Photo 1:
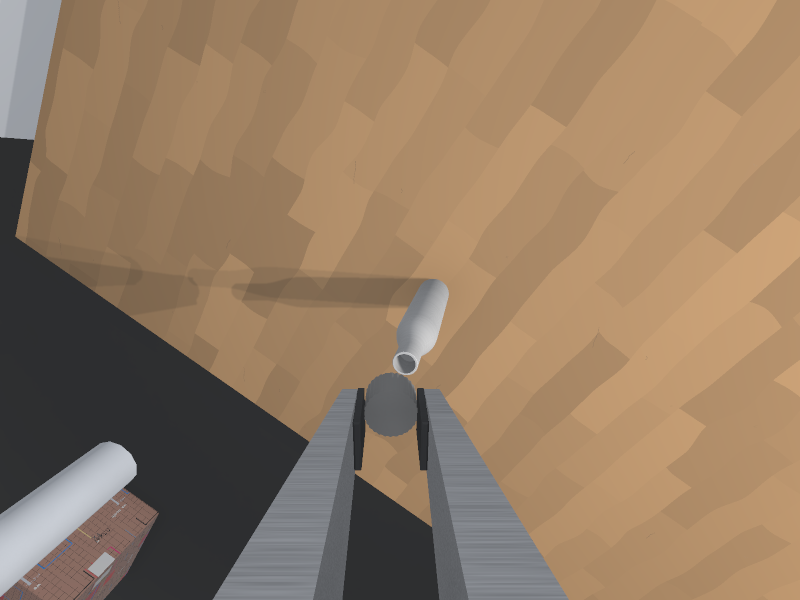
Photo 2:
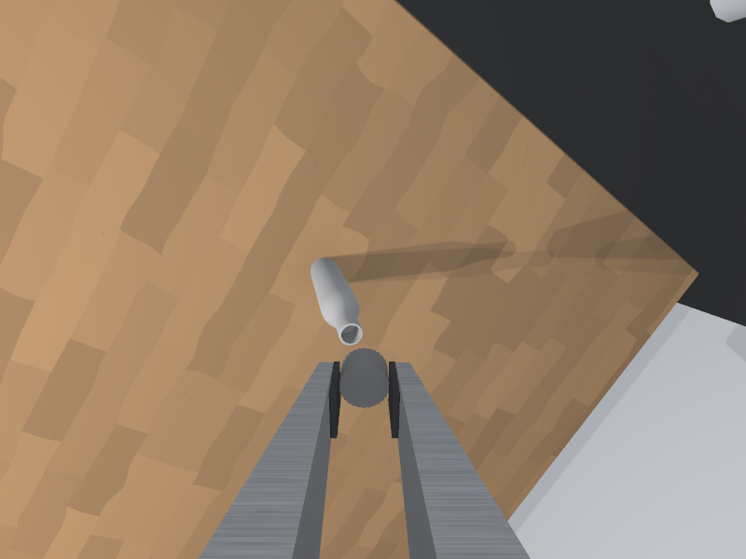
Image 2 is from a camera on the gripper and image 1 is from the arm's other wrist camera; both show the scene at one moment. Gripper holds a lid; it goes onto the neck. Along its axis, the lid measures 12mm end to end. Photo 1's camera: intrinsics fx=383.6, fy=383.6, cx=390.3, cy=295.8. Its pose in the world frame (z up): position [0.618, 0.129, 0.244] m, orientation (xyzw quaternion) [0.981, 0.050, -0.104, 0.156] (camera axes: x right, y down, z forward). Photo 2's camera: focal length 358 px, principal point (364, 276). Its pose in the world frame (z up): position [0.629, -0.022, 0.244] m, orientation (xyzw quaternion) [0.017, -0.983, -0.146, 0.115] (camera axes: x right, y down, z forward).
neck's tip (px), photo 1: (404, 363)
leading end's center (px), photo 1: (391, 394)
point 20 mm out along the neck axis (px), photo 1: (395, 387)
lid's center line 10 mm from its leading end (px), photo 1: (391, 410)
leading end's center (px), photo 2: (364, 368)
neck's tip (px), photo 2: (351, 334)
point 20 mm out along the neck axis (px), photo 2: (360, 356)
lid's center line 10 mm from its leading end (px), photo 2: (364, 383)
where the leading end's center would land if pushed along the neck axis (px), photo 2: (351, 337)
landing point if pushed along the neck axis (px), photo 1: (404, 360)
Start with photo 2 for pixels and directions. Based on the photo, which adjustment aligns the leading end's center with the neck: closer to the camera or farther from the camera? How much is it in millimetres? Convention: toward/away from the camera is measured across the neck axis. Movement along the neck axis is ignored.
closer, 1 mm
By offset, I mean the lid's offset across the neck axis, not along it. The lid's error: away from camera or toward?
Away from the camera.
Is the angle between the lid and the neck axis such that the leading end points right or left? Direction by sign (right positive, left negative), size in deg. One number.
12
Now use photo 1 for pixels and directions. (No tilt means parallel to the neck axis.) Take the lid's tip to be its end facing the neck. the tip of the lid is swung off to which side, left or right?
left
